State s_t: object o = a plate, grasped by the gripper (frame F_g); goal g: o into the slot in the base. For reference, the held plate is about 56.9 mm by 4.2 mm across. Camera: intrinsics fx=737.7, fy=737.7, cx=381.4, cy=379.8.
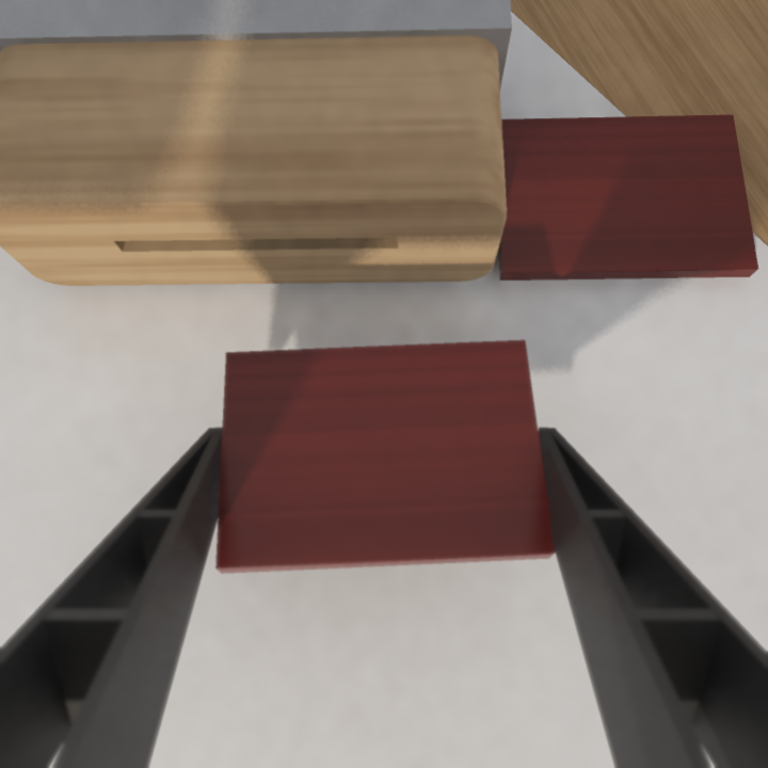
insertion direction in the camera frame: [0.00, -0.96, 0.29]
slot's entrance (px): (257, 244)
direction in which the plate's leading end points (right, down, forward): [-0.04, -0.91, 0.41]
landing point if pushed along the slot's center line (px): (376, 240)
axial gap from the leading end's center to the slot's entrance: 23.4 mm
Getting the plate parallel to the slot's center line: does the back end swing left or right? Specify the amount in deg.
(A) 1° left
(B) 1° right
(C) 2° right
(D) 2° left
D
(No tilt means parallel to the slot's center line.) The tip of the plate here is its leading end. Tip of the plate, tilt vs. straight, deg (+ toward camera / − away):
-8°
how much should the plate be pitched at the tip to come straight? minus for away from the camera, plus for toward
+8°
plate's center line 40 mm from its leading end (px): (385, 560)
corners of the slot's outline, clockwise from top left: (113, 241), (398, 237), (398, 248), (122, 251)
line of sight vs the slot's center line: 63°
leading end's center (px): (376, 350)
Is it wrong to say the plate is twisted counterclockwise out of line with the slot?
Yes
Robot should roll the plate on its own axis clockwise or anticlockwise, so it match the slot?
anticlockwise
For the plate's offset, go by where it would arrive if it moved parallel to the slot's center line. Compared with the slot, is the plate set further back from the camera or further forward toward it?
Further forward
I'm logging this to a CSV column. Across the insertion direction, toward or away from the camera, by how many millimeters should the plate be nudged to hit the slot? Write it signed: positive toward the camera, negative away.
-4.1
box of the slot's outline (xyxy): [113, 237, 398, 251]
